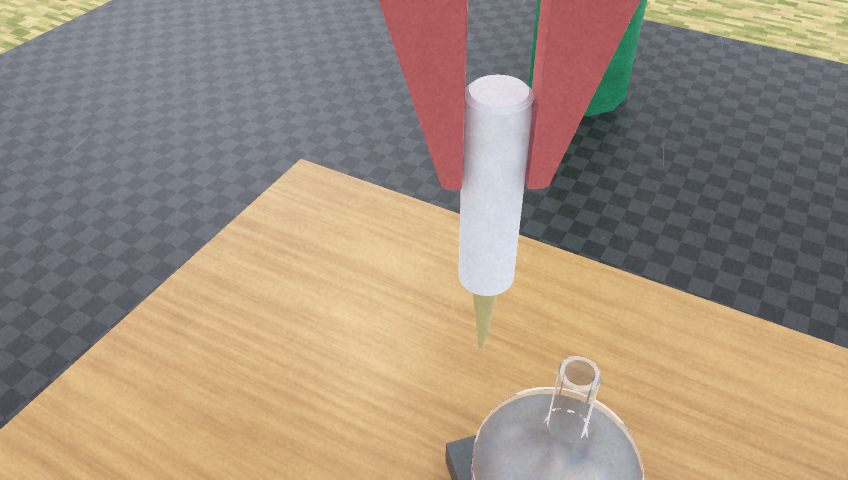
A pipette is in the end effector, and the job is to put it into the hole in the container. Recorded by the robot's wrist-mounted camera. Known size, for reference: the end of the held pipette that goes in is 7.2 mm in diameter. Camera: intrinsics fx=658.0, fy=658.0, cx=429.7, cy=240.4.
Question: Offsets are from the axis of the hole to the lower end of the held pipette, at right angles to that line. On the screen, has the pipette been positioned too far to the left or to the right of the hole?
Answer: It has been positioned too far to the left.
